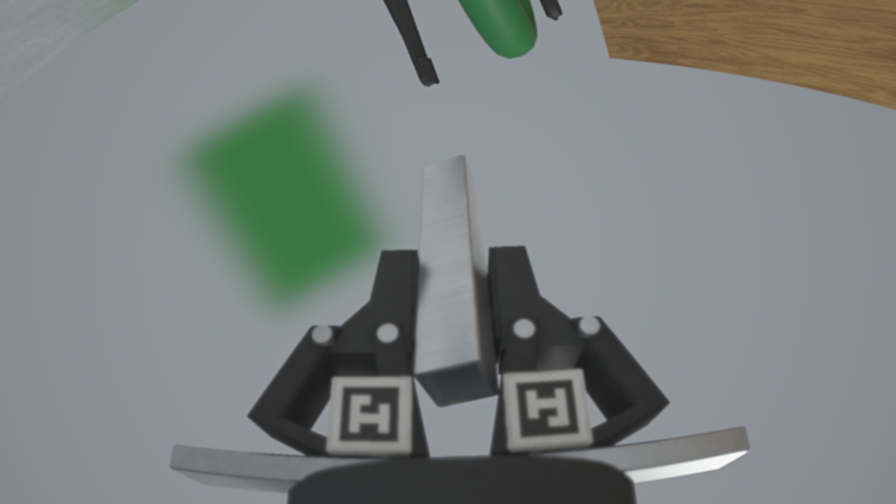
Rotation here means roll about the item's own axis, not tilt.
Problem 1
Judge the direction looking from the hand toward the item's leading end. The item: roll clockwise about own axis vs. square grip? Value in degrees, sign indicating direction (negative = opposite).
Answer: -19

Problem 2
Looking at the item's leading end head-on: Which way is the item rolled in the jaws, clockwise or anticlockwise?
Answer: Clockwise

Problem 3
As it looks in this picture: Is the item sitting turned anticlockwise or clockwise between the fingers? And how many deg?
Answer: Anticlockwise, 19°
